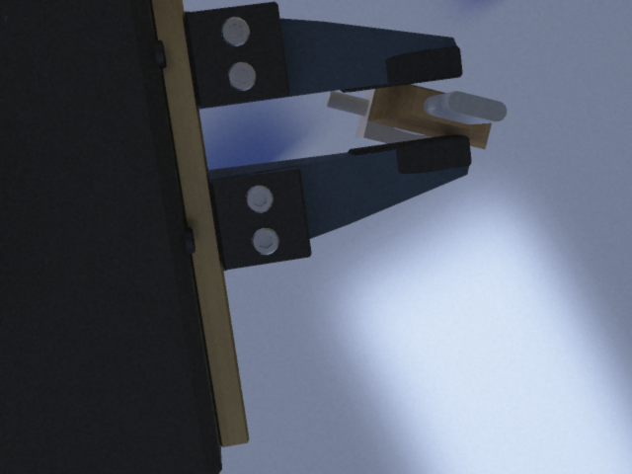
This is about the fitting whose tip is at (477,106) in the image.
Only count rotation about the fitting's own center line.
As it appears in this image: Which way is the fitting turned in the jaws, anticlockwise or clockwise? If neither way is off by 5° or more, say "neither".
Clockwise

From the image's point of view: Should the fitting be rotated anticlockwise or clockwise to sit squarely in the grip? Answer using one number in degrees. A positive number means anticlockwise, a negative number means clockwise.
+21

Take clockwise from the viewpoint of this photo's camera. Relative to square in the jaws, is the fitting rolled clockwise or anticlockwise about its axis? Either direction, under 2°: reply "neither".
Clockwise
